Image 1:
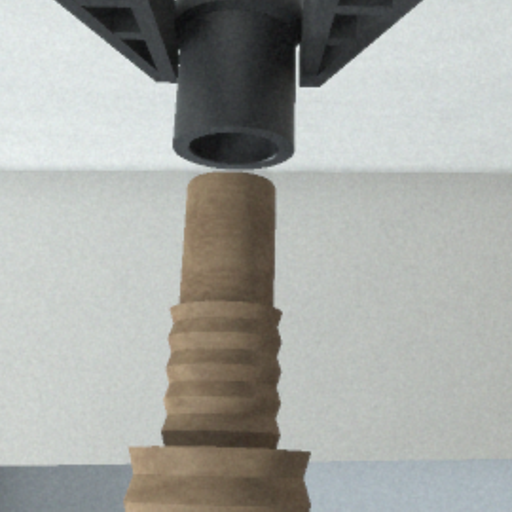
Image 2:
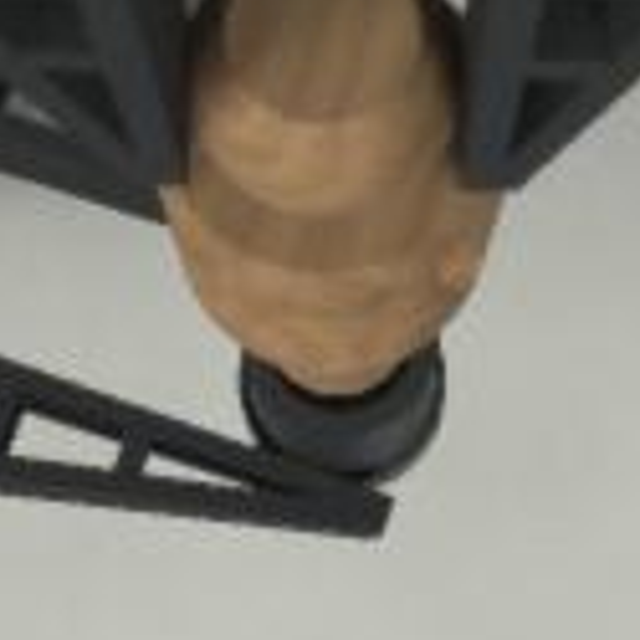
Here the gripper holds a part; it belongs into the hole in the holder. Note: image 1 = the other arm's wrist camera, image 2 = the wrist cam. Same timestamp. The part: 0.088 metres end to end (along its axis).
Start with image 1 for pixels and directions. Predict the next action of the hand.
It's lined up and straight, so guide it straight in.
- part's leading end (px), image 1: (231,185)
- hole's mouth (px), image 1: (233,149)
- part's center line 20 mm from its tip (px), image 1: (226,305)
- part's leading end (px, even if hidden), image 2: (338,324)
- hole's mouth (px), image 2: (340,337)
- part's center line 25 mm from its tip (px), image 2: (335,265)
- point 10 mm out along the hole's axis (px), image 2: (338,316)
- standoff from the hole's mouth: 6.5 mm
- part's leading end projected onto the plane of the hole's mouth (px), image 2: (339,338)
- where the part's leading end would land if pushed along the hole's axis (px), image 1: (233,149)
